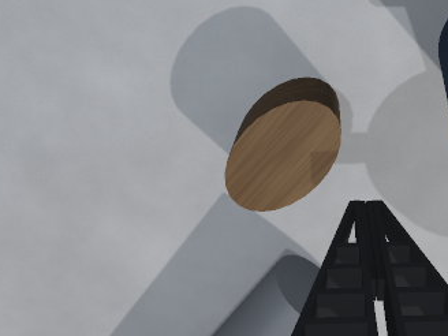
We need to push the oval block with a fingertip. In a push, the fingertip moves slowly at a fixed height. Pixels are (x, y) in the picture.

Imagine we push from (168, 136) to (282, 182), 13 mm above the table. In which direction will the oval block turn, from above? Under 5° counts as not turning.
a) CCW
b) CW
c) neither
a
